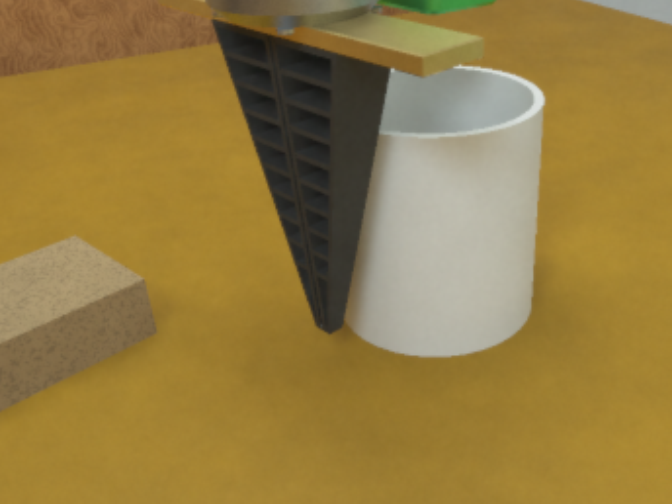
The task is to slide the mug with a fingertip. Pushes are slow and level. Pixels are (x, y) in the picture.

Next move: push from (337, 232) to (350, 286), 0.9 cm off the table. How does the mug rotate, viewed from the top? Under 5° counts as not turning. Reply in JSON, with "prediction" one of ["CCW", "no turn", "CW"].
{"prediction": "CCW"}
